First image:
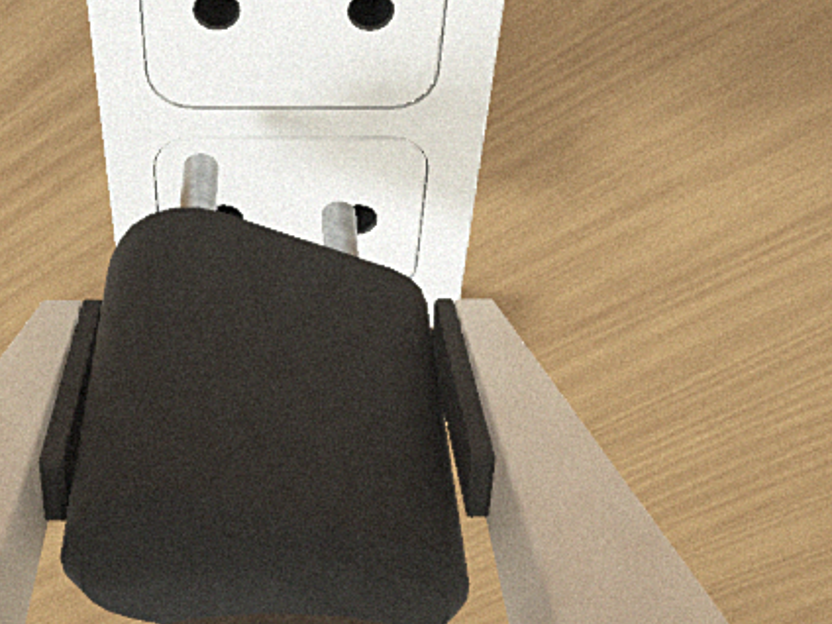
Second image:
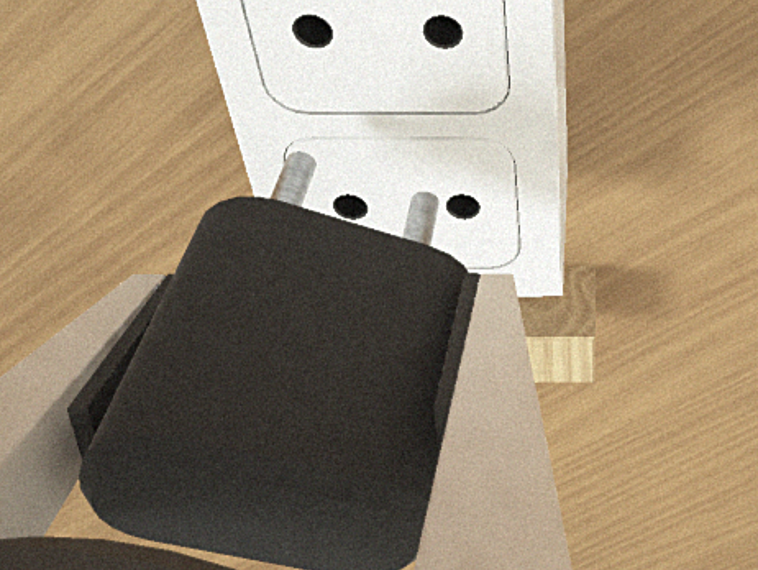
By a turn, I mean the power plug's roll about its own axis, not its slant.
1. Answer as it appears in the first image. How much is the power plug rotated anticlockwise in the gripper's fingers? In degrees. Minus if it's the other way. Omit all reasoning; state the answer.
-24
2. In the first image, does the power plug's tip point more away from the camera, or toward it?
away
